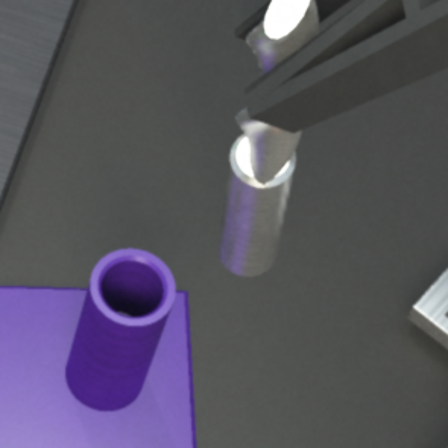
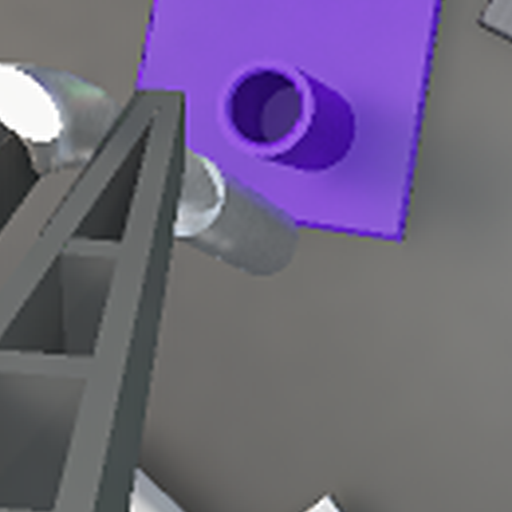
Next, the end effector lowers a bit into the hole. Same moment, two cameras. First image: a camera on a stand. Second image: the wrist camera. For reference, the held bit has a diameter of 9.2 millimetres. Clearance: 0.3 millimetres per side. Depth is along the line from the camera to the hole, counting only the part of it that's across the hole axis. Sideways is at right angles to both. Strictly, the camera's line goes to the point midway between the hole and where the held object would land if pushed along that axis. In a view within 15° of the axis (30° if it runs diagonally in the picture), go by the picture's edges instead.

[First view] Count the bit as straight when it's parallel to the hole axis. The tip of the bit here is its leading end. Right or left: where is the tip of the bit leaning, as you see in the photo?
right
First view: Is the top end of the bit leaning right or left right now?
Left
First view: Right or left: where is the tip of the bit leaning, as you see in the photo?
right
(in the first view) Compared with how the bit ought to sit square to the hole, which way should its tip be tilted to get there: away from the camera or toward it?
Toward it
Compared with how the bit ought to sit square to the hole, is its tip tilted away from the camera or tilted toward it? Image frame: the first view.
Away from the camera
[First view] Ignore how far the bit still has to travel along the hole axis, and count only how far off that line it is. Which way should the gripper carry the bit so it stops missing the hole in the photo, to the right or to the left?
It should carry it to the left.
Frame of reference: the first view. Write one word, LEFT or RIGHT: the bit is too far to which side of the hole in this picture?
RIGHT
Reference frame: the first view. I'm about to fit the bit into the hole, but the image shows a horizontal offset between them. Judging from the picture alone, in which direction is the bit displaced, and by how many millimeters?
Right, 14.6 mm.
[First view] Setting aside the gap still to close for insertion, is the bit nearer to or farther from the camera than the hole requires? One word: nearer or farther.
farther
